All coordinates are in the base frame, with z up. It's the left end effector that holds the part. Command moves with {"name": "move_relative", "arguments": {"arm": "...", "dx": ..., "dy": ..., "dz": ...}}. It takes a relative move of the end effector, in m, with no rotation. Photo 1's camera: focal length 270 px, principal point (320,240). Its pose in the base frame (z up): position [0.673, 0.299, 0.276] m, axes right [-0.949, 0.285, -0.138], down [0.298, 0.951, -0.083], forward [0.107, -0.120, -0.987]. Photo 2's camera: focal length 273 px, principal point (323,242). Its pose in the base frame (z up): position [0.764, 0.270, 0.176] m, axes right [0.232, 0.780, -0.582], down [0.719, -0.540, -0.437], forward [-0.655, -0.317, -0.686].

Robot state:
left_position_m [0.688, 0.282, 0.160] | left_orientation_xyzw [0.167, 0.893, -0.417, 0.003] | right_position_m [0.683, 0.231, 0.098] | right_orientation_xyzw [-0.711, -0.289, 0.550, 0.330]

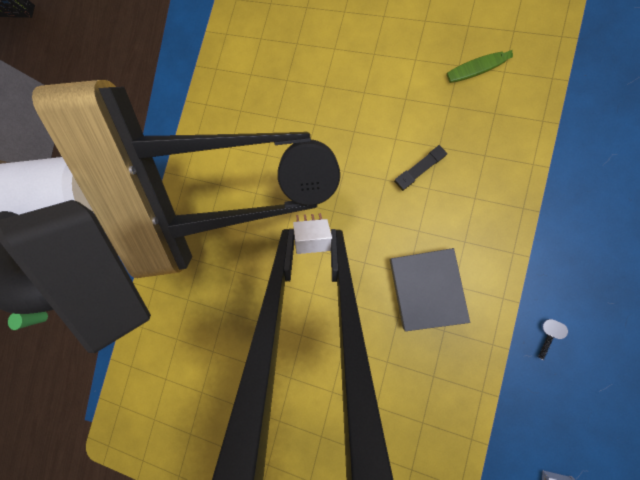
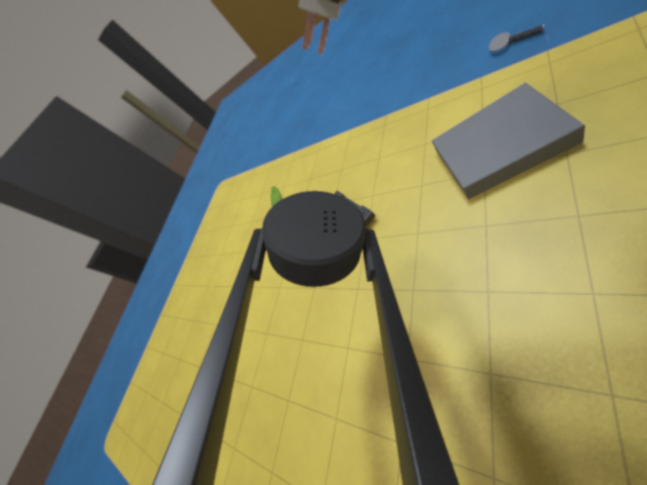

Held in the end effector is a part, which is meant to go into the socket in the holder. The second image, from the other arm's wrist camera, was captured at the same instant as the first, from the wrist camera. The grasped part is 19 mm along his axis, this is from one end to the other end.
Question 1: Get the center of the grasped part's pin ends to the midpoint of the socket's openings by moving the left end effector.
{"name": "move_relative", "arguments": {"arm": "left", "dx": -0.001, "dy": -0.030, "dz": -0.049}}
